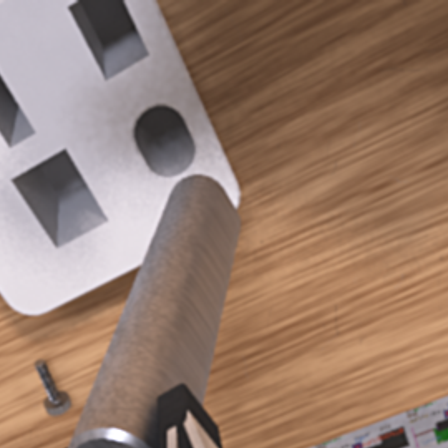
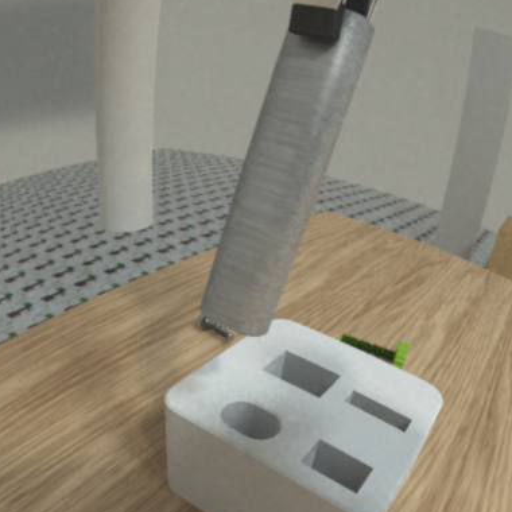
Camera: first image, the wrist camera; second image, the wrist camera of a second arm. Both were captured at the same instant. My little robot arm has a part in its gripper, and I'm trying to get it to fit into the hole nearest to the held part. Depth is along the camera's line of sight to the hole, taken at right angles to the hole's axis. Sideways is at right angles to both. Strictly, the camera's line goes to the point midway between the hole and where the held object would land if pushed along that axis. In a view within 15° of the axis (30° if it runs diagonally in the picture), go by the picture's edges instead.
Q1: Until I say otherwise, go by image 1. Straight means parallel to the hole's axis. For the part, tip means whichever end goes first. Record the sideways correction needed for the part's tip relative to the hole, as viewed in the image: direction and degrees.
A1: Left, 15.7°

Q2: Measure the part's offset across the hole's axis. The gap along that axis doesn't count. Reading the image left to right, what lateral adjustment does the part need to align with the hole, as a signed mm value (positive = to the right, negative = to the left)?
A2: -6 mm

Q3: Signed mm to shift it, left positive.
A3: 6 mm

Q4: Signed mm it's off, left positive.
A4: -6 mm

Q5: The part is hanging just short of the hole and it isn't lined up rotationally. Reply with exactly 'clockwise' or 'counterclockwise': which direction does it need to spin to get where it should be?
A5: clockwise

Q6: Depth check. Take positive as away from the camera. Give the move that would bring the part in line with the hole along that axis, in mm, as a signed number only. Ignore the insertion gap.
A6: -8
